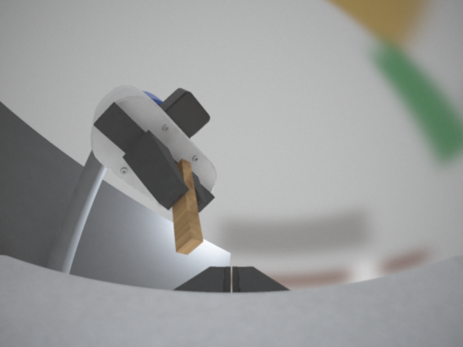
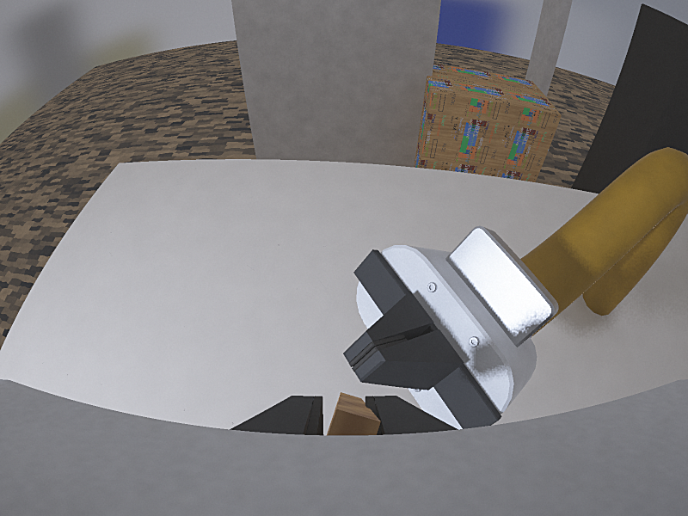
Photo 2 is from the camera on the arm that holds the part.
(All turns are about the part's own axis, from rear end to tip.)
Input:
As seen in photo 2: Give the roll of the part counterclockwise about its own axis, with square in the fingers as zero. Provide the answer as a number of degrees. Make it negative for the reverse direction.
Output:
-17
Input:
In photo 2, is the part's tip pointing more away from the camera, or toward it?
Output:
away
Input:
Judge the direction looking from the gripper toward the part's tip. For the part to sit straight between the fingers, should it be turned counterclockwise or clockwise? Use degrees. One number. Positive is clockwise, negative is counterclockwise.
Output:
-17
